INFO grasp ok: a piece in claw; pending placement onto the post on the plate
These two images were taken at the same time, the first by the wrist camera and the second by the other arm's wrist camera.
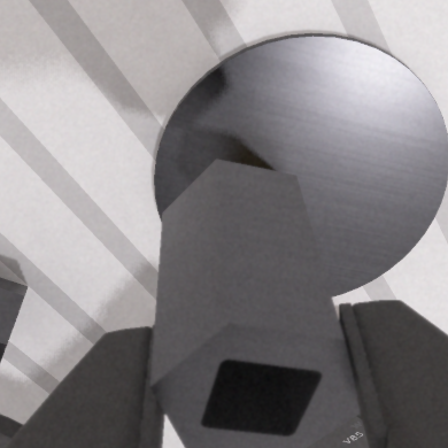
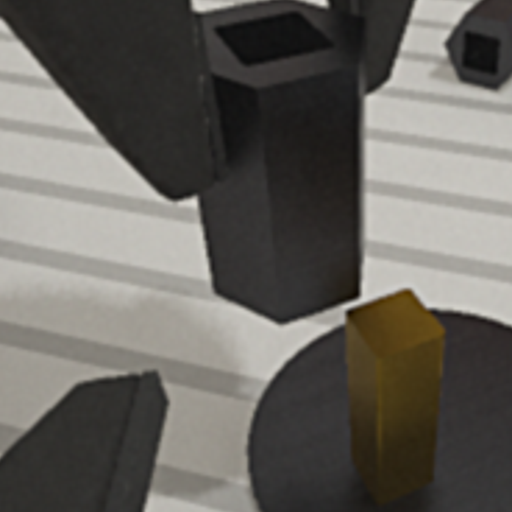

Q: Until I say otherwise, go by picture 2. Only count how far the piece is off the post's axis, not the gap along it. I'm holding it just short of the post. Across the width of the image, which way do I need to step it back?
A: To the right.

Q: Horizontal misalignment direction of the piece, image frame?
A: left

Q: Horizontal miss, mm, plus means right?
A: -17 mm

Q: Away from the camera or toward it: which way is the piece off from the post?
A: away

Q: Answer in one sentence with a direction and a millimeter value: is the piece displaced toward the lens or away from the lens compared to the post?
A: It is displaced 11 mm away from the lens.

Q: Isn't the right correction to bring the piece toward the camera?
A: Yes
